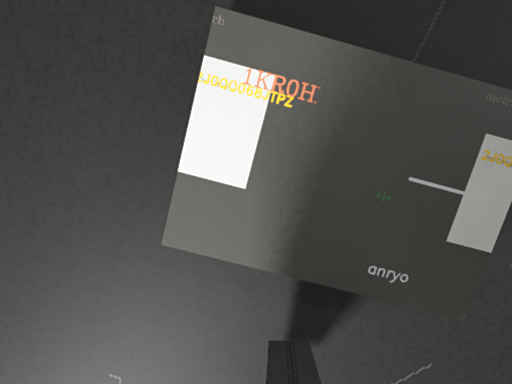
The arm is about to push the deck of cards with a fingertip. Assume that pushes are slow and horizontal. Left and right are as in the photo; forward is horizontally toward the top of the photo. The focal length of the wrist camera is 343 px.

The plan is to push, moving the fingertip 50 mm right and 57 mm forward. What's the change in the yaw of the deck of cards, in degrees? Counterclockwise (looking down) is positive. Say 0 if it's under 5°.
41
